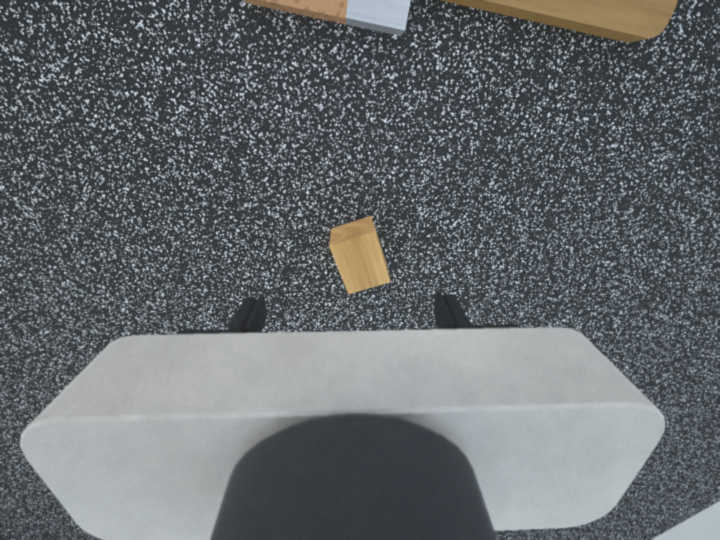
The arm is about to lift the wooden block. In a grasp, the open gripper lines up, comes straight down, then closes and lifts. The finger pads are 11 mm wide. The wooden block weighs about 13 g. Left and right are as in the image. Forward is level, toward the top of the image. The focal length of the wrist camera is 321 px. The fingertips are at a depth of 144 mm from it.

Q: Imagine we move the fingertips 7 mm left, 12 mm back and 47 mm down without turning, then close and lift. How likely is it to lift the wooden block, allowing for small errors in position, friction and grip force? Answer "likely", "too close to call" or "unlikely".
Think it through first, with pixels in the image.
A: Open fingertips: (274, 277) and (401, 275)
Their height above the table: 17 mm
Way in: clear.
The fingers overlap it by 9 mm from their tips.
Width at the pads: 25 mm
Once gripped, the pads press on it head-on.
Weight: about 13 g
Center of mass: (360, 254), 13 mm horizontally from the middle of where it's gripped
The pads can hold that.
Answer: likely

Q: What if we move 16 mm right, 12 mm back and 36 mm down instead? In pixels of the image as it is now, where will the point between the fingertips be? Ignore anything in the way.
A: (378, 286)

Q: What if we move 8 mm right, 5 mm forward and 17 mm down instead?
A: (367, 276)
